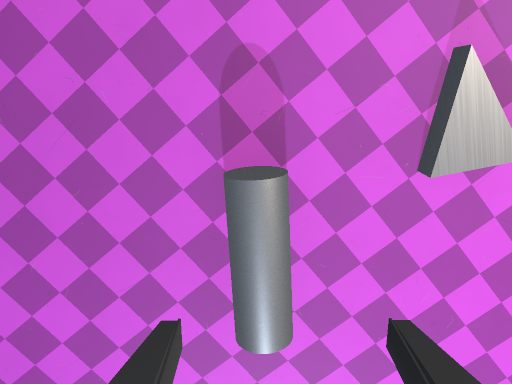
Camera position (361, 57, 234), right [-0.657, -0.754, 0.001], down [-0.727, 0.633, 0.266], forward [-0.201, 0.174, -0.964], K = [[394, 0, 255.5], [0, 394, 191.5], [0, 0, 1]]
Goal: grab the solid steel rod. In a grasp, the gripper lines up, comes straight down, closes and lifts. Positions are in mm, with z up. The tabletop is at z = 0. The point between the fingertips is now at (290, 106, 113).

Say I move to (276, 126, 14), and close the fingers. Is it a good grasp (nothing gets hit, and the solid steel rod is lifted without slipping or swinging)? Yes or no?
Yes

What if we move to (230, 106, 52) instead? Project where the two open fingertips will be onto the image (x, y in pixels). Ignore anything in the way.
(279, 335) and (415, 335)

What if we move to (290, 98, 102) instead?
(201, 304) and (394, 304)
